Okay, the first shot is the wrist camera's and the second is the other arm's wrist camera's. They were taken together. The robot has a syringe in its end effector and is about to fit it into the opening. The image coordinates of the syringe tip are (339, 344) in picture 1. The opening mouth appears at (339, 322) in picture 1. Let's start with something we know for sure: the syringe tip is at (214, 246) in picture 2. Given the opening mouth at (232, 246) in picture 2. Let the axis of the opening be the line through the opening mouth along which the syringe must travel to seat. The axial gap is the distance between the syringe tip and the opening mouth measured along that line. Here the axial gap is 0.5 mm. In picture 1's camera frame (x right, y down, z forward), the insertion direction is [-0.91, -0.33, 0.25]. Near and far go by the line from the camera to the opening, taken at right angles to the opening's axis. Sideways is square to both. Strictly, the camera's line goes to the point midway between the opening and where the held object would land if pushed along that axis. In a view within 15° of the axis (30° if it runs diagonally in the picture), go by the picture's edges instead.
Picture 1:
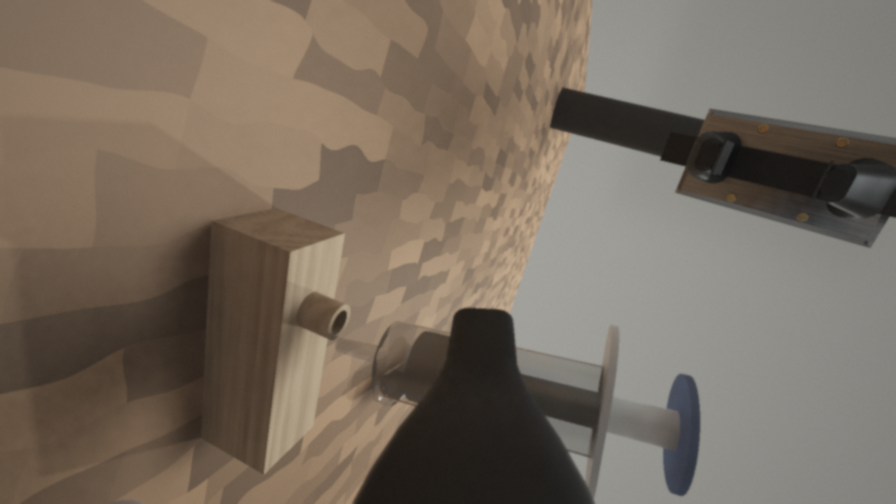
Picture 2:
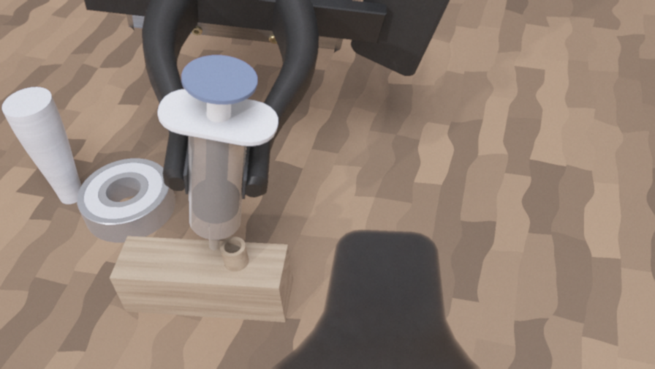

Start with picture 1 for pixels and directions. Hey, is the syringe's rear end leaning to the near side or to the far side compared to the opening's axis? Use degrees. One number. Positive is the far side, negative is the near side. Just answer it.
-8
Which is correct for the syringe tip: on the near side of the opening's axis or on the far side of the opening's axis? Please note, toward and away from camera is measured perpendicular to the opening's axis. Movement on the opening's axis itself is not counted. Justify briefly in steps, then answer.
Picture 1: tip at (339, 344), opening at (339, 322)
Picture 2: tip at (214, 246), opening at (232, 246)
Let g be the gap along the axis, d the offset away from picture 1's camera, and s the offset downward in picture 1
s ≈ 5.2 mm
In picture 1 it looks 2.5 mm out along the axis: 0.91 g + 0.42 d - 0.01 s = 2.5
In picture 2 it looks -7.0 mm across the axis (right is positive): -0.87 d - 0.5 s = -7.0
Solving: g = 0.5 mm, d = 5.1 mm
Answer: far side
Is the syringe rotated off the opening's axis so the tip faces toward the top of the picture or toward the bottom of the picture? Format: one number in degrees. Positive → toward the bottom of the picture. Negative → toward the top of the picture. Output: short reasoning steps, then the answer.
Tip at (339, 344)
50 mm back along its center line: (524, 392)
If it were straight, that would be at (516, 425)
The difference has a component of 33.3 px toward the top of the picture
At about 4.47 px/mm, that's 33.3 / 4.47 = 7.4 mm
Its rear end leans asin(7.4 / 50) = 9° that way, so its tip points toward the bottom of the picture
Answer: 9
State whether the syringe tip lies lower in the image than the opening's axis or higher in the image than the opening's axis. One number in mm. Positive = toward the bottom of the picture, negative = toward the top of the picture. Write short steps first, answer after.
Tip at (339, 344), opening at (339, 322)
Gap along the axis ≈ 0.5 mm
Pushed straight in, it lands at (337, 344)
Its miss has a component of 20.5 px toward the bottom of the picture
Scale that way ≈ 3.93 px/mm
Offset = 20.5 / 3.93 = 5.2 mm
Answer: 5.2
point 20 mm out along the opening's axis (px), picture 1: (407, 352)
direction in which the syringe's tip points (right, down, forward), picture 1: [-0.93, -0.14, 0.33]
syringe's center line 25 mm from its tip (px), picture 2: (215, 203)
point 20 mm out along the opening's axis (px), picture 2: (223, 212)
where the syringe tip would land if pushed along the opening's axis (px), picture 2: (214, 247)
